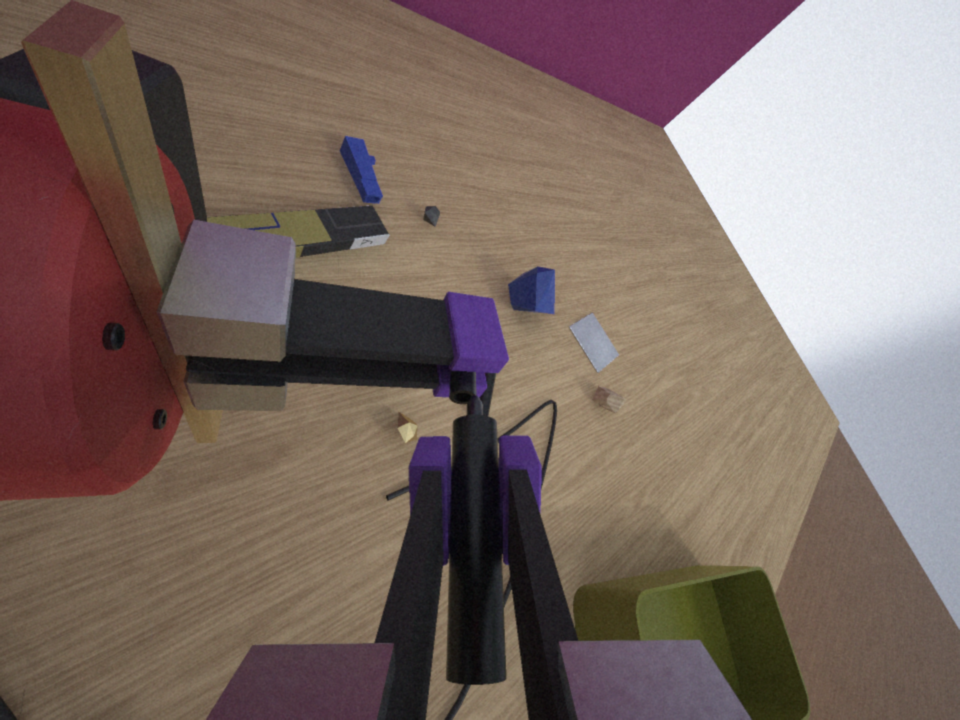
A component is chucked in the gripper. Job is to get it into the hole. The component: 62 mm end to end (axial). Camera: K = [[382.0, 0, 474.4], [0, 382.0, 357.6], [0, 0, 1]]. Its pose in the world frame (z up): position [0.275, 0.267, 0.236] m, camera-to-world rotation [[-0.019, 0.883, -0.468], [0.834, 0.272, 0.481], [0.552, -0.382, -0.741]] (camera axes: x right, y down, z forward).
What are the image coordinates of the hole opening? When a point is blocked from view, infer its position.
(462, 397)
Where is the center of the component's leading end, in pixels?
(474, 396)
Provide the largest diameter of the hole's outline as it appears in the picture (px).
18 px
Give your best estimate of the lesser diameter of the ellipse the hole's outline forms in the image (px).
9 px
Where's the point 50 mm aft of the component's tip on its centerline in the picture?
(475, 608)
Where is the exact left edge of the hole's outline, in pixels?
(453, 397)
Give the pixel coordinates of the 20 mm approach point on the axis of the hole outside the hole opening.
(461, 464)
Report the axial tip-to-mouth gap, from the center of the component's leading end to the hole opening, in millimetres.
1.1 mm
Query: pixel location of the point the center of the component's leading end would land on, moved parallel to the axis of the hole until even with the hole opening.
(474, 393)
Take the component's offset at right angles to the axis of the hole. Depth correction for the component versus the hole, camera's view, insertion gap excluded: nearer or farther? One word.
farther
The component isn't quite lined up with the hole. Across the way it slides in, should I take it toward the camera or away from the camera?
away
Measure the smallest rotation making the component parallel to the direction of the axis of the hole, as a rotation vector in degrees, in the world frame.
[0, -4, -3]
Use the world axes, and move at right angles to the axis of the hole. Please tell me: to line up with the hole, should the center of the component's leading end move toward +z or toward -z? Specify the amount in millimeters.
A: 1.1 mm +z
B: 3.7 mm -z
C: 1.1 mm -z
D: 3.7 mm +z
B
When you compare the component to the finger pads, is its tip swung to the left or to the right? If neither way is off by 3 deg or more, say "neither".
neither
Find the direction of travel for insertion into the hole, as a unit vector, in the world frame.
[-0.99, 0.06, -0.14]
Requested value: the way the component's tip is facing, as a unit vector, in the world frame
[-1.00, 0.01, -0.06]
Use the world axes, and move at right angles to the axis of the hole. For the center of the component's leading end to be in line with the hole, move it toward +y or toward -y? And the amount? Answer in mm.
-y, 1.7 mm
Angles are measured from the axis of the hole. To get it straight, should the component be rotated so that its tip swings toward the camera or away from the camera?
Away from the camera
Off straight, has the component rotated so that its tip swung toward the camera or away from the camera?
Toward the camera
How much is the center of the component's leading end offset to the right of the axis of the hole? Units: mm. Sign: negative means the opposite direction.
3.4
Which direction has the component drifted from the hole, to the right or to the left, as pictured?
It has drifted to the right.
